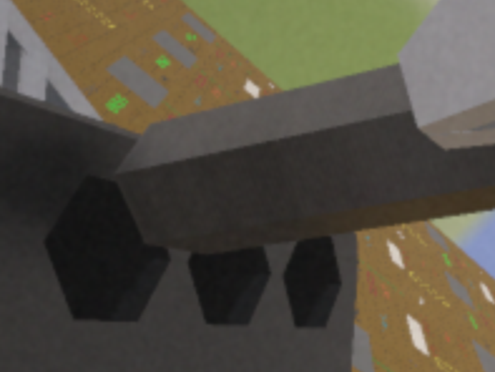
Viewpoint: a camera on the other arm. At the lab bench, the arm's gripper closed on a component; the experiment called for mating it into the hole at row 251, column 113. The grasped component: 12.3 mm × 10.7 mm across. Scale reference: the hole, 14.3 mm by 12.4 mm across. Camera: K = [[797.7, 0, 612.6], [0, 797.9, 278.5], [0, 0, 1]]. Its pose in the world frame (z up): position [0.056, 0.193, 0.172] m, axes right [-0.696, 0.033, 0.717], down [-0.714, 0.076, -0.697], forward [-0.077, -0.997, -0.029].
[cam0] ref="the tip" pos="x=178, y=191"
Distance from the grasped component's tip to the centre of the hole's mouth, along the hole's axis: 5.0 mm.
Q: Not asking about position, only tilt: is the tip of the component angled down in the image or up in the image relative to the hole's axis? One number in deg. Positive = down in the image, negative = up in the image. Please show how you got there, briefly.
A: Tip at x=178, y=191
20 mm back along its center line: x=358, y=155
If it were straight, that would be at x=386, y=193
The difference has a component of 35.0 px up in the image
At about 12.09 px/mm, that's 35.0 / 12.09 = 2.9 mm
Its back end leans asin(2.9 / 20) = 8° that way, so its tip points down in the image
Answer: 8
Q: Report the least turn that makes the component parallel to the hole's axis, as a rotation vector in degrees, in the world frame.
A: [6, -8, 9]
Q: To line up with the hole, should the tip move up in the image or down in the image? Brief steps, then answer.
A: Tip at x=178, y=191, hole at x=113, y=251
Gap along the axis ≈ 5.0 mm
Pushed straight in, it lands at x=129, y=190
Its miss has a component of 61.6 px up in the image
Scale that way ≈ 11.14 px/mm
Offset = 61.6 / 11.14 = 5.5 mm
Answer: Down
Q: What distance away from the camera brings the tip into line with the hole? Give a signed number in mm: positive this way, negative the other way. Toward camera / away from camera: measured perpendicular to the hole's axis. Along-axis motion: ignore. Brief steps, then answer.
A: Tip at x=178, y=191, hole at x=113, y=251
Gap along the axis ≈ 5.0 mm
Pushed straight in, it lands at x=129, y=190
Its miss has a component of 17.2 px farther from the camera
Scale that way ≈ 8.68 px/mm
Offset = 17.2 / 8.68 = 2.0 mm
Answer: -2.0
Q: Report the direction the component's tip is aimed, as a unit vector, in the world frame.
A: [0.54, -0.39, -0.75]
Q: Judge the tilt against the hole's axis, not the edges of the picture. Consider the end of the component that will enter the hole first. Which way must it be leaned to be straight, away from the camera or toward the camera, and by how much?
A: Toward the camera, 11°
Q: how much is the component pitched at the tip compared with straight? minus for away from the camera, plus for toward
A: -11°
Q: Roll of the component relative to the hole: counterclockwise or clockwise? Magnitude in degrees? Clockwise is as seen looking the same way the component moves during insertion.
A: Clockwise, 3 degrees
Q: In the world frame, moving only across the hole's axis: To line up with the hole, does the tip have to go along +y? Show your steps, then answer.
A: Move down in the image ≈ 5.5 mm, along [-0.70, 0.02, -0.71]
Move farther from the camera ≈ -2.0 mm, along [-0.16, -0.98, 0.14]
y: 5.5 × 0.02 + -2.0 × -0.98 = 2.1 mm
Answer: Yes
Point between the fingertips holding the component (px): x=472, y=146
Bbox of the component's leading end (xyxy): [117, 126, 231, 253]
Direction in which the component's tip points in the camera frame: [-0.93, 0.10, 0.36]
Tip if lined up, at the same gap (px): x=163, y=253
